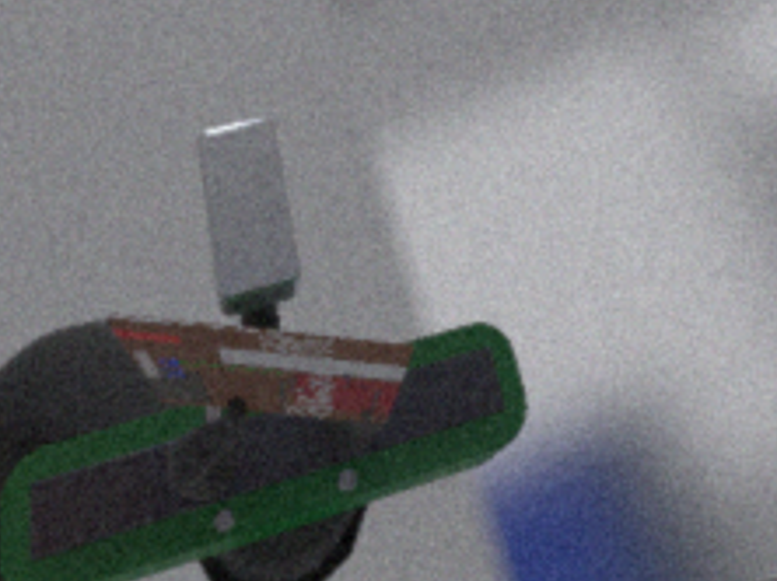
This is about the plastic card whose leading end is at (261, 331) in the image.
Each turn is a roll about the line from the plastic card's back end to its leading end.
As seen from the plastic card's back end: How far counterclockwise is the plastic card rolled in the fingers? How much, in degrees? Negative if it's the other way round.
19.8
